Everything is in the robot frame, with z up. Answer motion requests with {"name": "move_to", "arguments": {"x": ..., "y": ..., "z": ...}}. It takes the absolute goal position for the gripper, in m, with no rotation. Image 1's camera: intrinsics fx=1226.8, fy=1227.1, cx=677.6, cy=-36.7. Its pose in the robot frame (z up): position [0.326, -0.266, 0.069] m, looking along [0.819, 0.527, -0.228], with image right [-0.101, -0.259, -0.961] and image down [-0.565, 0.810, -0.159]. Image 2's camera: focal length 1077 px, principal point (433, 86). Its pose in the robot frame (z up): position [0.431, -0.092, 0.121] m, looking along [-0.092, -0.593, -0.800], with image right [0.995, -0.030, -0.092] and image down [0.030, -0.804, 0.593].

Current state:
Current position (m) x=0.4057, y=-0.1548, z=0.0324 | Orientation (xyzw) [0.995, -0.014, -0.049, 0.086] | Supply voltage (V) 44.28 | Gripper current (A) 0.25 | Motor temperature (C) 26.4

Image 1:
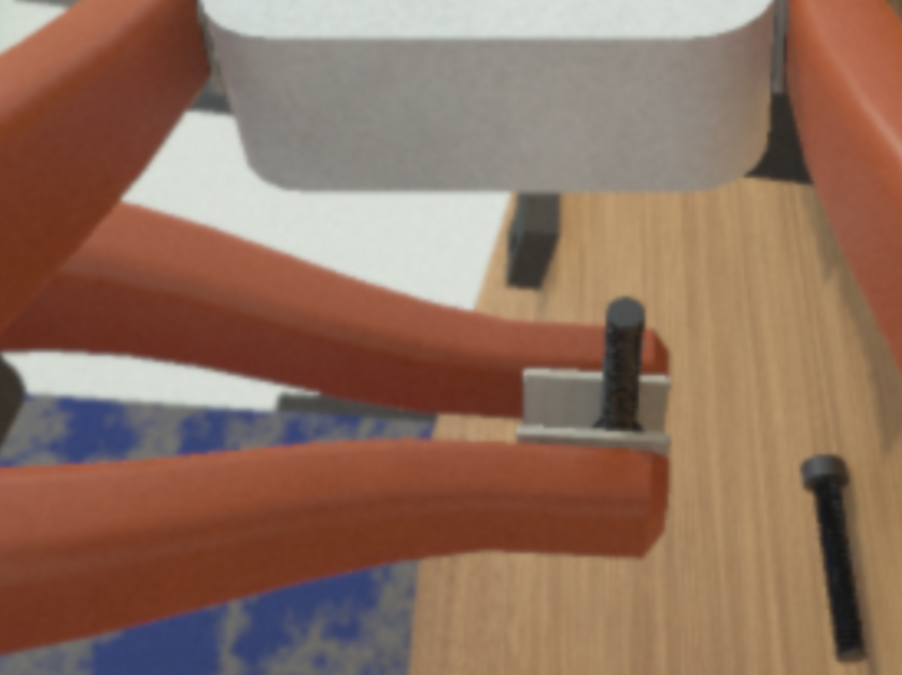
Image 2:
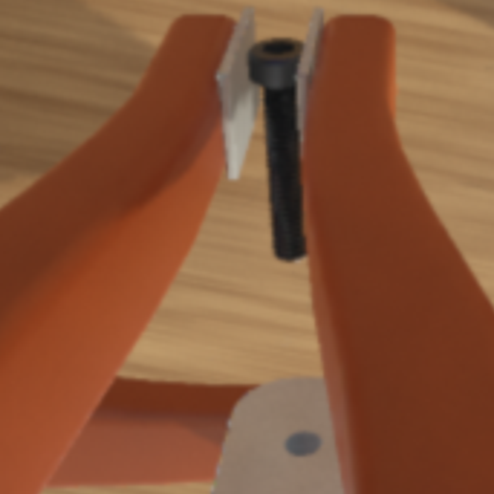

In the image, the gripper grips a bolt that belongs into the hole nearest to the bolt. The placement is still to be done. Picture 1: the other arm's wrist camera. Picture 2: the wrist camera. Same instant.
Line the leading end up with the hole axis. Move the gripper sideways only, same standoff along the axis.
{"name": "move_to", "arguments": {"x": 0.4057, "y": -0.1548, "z": 0.0324}}
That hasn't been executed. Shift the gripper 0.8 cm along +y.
{"name": "move_to", "arguments": {"x": 0.4057, "y": -0.1468, "z": 0.0324}}
